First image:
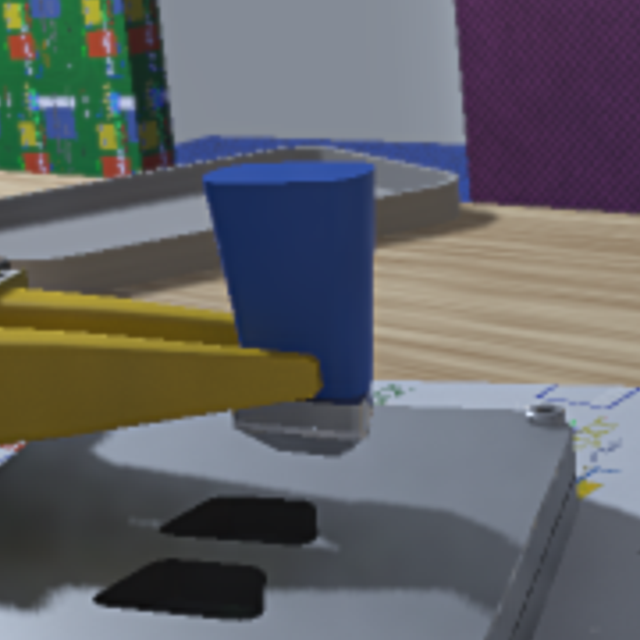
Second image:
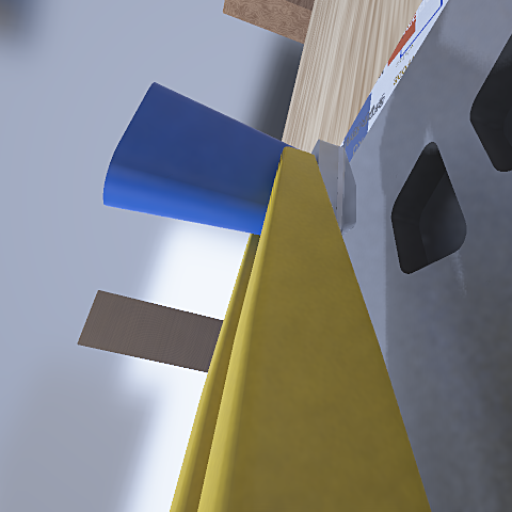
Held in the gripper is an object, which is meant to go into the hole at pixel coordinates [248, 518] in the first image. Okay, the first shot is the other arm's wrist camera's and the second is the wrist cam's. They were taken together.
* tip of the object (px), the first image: [316, 445]
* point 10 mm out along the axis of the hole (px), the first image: [242, 460]
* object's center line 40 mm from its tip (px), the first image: [291, 215]
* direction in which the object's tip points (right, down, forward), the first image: [0.14, 0.97, 0.18]
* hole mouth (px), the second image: [420, 212]
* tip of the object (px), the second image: [347, 211]
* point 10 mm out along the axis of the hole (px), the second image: [372, 197]
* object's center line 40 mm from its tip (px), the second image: [168, 152]
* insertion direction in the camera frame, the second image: [0.94, 0.29, 0.17]
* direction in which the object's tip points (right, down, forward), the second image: [0.93, 0.30, 0.19]
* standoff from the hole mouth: 8.3 mm
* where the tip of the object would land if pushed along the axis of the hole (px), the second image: [381, 222]
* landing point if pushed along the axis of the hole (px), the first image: [321, 492]

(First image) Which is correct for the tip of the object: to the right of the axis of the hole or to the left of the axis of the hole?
right

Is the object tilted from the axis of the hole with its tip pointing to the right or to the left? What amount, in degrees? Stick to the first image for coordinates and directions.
0°

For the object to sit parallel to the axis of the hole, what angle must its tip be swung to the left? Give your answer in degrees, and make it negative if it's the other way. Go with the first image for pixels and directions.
0

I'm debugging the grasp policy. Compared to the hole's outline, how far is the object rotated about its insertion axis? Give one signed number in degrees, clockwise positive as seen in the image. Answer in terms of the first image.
8°

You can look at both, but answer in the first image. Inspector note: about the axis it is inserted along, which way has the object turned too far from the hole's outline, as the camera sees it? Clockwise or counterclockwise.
clockwise

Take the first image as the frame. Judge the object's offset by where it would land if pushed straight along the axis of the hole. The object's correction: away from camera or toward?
Toward the camera.

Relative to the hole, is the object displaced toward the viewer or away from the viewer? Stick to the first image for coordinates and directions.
Away from the viewer

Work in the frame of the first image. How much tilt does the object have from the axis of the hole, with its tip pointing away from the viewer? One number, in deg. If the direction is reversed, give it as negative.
+1

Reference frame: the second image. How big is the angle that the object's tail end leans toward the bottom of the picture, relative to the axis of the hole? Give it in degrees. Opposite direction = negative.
-1

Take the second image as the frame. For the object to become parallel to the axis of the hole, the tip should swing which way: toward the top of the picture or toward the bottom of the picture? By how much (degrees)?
up, 1°
